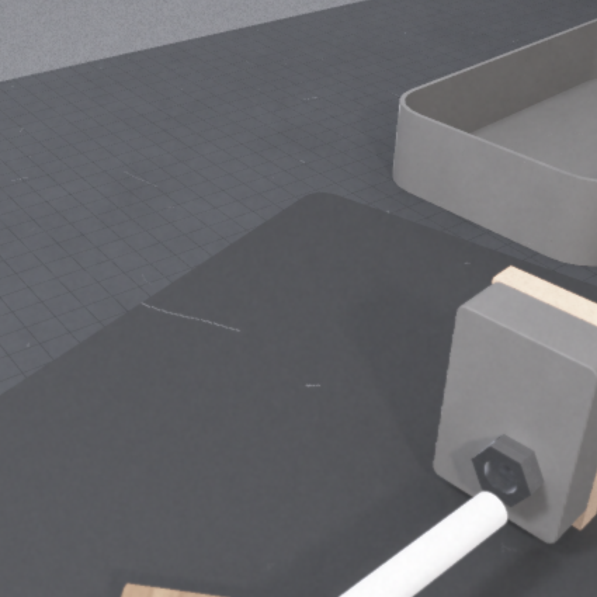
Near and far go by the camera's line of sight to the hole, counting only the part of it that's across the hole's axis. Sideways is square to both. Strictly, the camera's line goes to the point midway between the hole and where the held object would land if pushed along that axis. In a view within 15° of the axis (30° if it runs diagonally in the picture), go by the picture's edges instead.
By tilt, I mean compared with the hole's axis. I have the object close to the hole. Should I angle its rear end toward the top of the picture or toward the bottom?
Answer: Bottom
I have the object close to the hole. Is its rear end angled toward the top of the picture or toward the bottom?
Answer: Top
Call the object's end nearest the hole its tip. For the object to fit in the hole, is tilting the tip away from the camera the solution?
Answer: Yes
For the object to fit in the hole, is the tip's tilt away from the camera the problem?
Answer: No
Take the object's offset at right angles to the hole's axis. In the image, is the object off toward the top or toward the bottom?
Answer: Bottom
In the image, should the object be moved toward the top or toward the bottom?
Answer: Top
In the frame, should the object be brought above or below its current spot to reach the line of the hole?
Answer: Above
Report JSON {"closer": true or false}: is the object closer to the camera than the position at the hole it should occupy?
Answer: {"closer": true}
